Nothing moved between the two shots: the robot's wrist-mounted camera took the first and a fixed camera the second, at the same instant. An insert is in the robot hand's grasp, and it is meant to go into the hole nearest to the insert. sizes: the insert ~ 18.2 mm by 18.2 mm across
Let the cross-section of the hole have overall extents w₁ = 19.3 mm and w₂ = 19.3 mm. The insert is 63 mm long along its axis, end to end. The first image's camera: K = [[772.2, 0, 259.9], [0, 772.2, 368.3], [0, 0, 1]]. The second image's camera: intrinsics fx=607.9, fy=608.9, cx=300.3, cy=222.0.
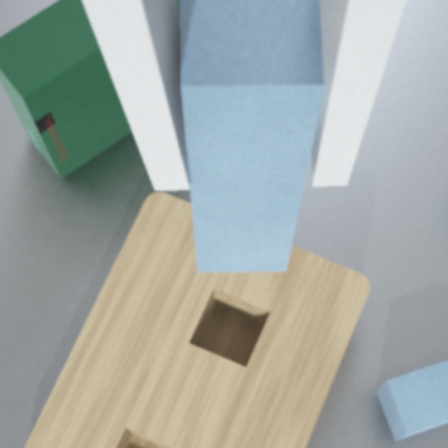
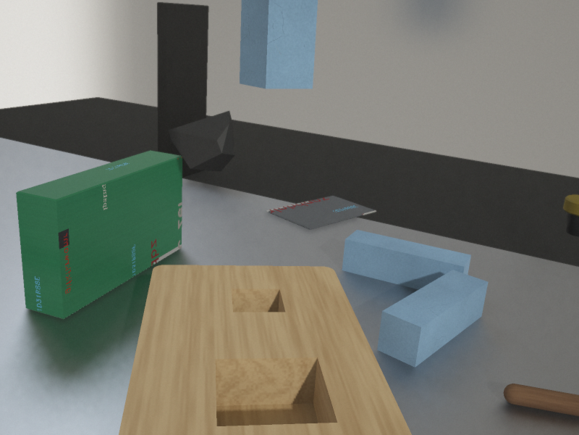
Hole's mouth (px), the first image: (229, 327)
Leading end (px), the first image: (240, 230)
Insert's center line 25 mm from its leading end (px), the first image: (243, 171)
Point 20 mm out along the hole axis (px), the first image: (230, 309)
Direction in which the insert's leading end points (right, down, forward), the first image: [-0.05, 0.25, 0.97]
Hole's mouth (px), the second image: (257, 300)
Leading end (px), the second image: (275, 86)
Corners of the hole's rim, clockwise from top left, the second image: (231, 288), (279, 289), (285, 311), (233, 312)
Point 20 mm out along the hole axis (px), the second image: (260, 251)
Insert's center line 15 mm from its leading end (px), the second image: (277, 40)
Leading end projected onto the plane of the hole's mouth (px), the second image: (263, 299)
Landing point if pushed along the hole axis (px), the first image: (236, 329)
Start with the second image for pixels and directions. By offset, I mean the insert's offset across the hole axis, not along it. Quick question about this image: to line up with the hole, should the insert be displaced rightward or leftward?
It should be displaced leftward.
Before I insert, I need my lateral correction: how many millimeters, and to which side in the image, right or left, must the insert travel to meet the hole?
2 mm, left
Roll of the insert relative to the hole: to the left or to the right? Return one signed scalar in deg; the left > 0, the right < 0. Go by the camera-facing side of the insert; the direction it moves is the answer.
-24.6
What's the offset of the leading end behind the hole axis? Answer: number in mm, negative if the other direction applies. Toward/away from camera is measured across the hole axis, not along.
0
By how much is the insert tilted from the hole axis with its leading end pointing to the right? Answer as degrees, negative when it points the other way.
1.0
